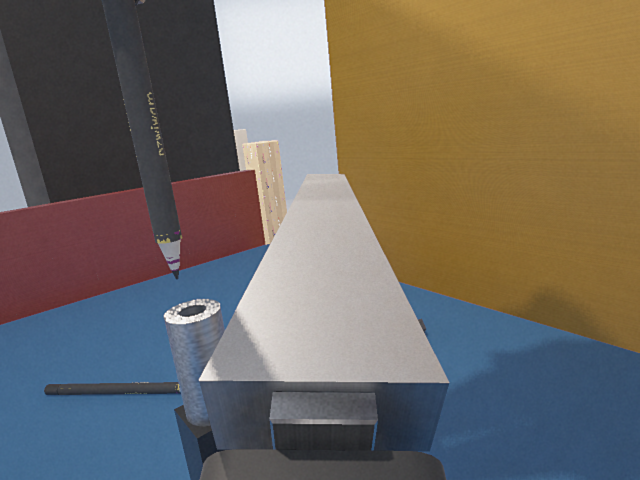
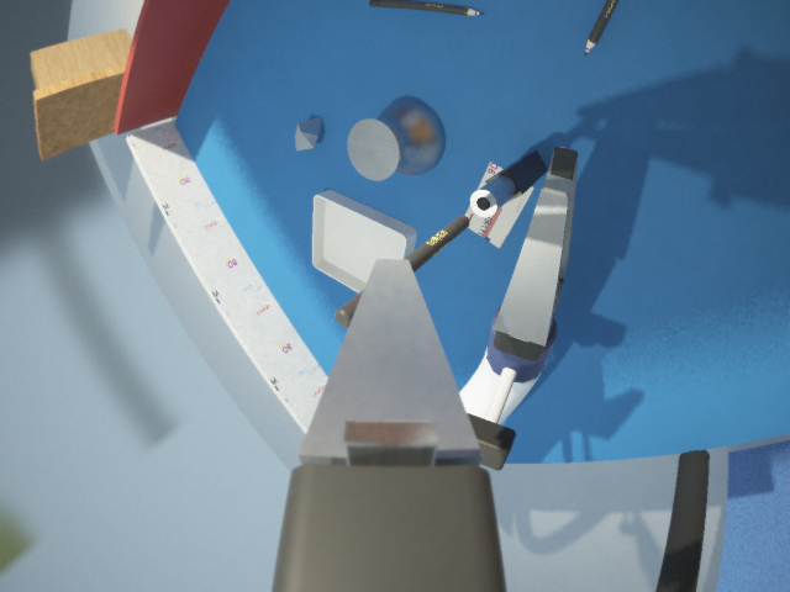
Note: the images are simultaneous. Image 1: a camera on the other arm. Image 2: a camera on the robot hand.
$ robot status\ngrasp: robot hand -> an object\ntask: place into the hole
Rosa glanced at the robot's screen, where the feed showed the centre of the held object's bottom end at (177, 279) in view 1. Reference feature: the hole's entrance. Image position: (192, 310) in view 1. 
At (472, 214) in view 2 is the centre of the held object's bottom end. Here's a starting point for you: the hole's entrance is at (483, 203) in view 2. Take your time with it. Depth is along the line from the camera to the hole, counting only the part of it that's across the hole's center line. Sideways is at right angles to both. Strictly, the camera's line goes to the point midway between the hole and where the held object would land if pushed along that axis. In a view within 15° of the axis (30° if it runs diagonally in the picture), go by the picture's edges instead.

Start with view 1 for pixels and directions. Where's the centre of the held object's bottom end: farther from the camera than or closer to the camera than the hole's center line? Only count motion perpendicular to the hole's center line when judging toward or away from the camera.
Closer

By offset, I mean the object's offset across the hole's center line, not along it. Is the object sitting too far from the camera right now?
No

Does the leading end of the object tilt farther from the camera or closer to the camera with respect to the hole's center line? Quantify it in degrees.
0°
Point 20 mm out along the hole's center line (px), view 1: (182, 261)
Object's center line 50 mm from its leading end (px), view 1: (147, 136)
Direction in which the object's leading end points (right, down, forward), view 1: [0.10, 0.95, 0.29]
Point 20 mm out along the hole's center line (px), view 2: (472, 212)
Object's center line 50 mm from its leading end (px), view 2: (438, 241)
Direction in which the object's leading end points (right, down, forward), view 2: [0.56, -0.47, 0.68]
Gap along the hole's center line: 15 mm
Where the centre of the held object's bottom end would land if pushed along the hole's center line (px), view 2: (480, 208)
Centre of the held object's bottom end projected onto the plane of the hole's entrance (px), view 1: (184, 315)
